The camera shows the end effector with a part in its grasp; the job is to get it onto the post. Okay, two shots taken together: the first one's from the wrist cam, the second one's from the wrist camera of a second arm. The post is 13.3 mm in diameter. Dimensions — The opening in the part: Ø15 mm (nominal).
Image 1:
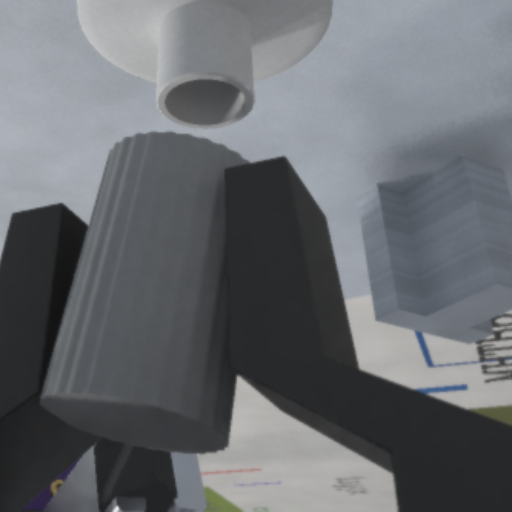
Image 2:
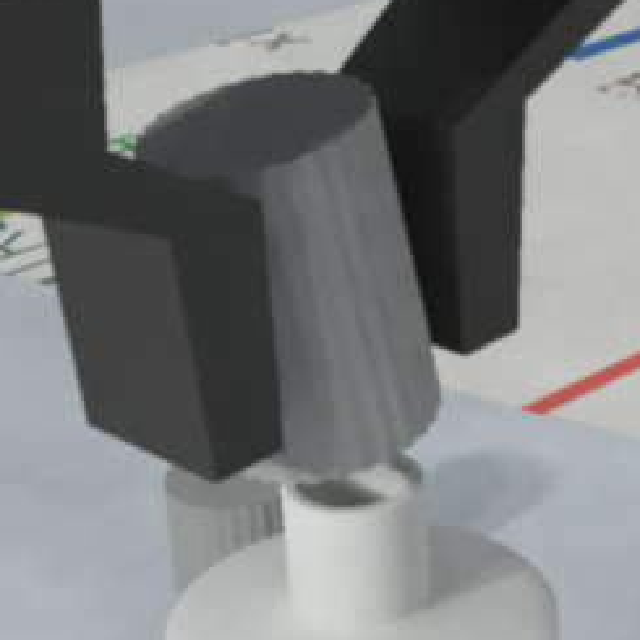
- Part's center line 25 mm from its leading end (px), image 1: x=141, y=381
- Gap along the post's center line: 9 mm
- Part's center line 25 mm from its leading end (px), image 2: x=265, y=167
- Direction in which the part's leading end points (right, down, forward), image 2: [0.19, 0.86, 0.47]
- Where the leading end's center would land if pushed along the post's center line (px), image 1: x=184, y=116
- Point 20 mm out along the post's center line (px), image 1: x=206, y=247

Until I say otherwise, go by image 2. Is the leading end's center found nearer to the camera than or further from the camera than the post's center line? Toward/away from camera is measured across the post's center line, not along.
Nearer

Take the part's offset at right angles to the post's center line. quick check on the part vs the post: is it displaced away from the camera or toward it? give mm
toward the camera, 4 mm
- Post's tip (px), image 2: x=352, y=477
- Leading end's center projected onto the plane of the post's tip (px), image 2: x=337, y=500

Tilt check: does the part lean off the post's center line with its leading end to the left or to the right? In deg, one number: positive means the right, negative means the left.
9
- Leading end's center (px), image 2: x=330, y=417
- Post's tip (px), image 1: x=205, y=103
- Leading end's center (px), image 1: x=184, y=173

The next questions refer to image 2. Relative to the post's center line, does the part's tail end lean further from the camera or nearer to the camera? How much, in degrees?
Nearer, 5°

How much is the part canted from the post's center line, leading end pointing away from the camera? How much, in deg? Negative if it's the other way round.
5

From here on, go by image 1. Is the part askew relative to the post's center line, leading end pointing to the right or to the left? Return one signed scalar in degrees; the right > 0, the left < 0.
10

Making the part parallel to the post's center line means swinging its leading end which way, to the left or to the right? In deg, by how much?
Left, 10°
